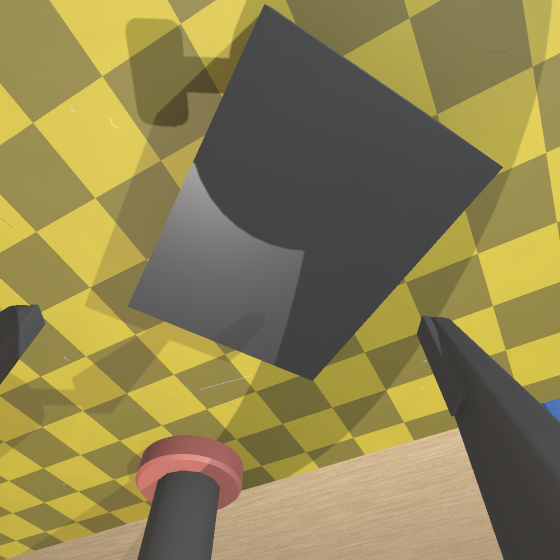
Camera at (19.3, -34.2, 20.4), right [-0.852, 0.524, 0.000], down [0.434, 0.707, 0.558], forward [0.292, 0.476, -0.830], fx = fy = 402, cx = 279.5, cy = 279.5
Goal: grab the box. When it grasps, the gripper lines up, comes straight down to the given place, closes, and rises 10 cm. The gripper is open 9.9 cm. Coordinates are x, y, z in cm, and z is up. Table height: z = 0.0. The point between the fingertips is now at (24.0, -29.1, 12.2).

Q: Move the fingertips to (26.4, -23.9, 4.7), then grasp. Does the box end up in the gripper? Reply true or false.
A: false

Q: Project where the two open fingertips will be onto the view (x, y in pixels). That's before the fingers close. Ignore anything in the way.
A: (167, 308) and (367, 313)
